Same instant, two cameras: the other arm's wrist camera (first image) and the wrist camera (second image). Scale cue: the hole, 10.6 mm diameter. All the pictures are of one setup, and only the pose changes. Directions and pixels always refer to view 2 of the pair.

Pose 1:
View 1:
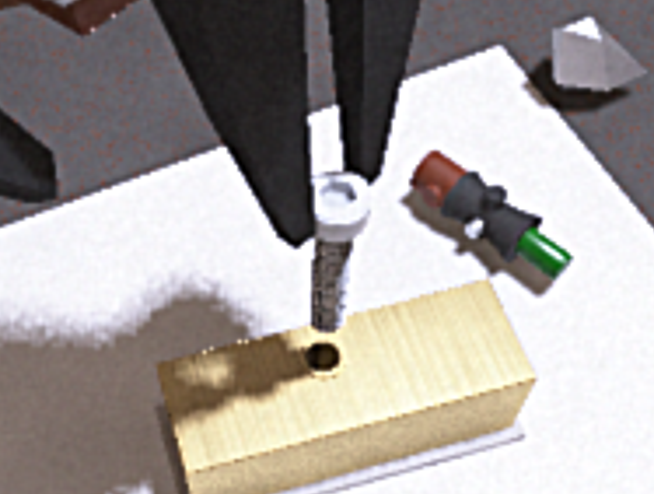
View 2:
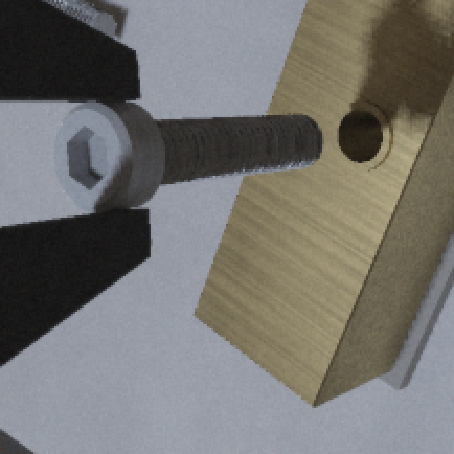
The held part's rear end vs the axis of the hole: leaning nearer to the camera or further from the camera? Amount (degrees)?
0°
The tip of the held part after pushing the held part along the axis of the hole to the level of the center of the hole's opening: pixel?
[360, 136]

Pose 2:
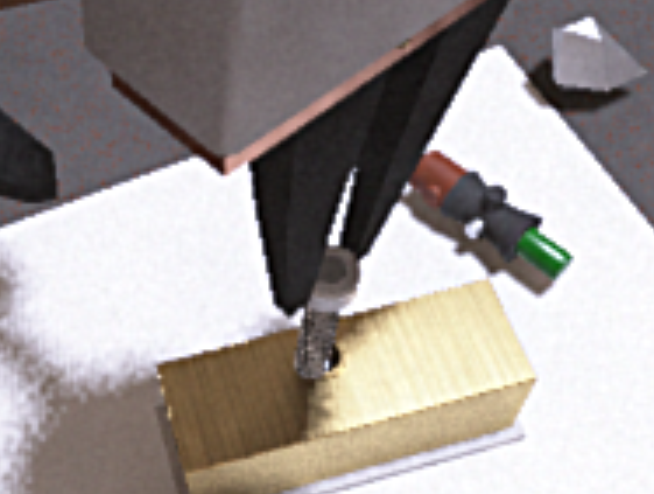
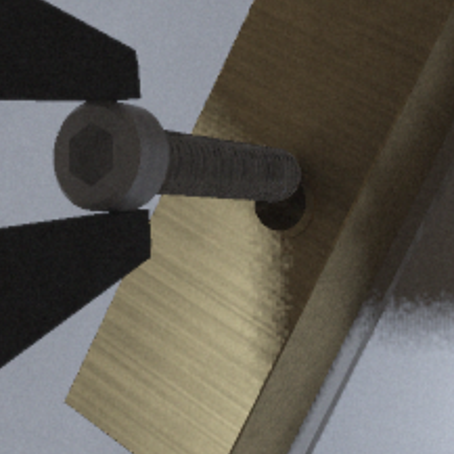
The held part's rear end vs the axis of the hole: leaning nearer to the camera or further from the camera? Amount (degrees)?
5° further
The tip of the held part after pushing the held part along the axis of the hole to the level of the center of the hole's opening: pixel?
[280, 175]
